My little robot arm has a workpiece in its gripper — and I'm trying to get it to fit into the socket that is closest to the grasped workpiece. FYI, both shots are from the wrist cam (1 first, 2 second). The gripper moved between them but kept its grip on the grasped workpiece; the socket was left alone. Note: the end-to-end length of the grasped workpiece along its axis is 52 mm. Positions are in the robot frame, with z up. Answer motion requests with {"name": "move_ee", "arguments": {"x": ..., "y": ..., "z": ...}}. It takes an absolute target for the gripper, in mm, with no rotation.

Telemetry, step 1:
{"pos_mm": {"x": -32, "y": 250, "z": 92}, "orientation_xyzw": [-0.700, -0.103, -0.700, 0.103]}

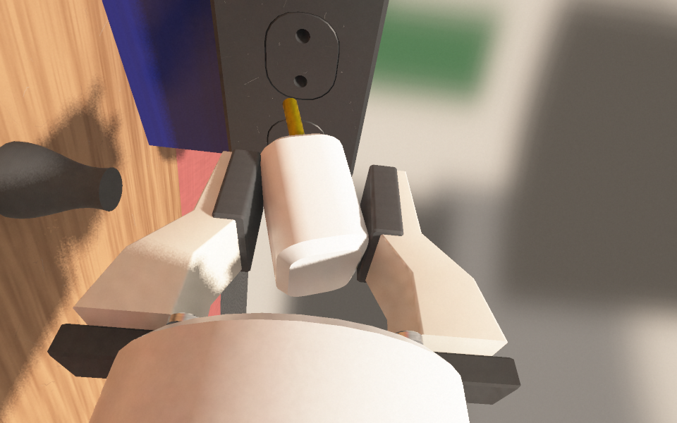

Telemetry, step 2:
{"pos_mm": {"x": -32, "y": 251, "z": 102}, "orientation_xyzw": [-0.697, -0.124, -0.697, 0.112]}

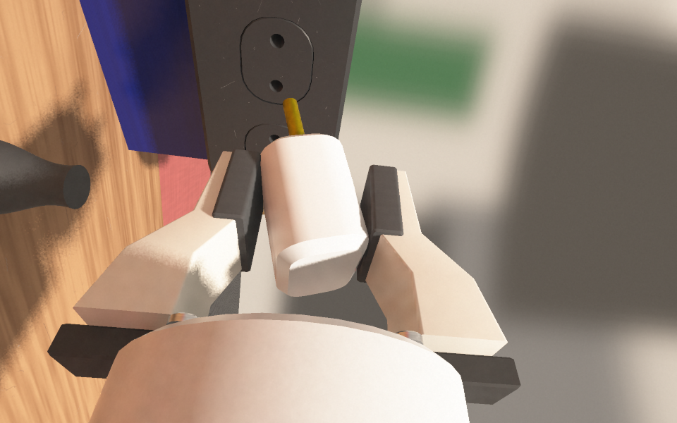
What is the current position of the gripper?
{"x": -32, "y": 251, "z": 102}
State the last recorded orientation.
[-0.697, -0.124, -0.697, 0.112]
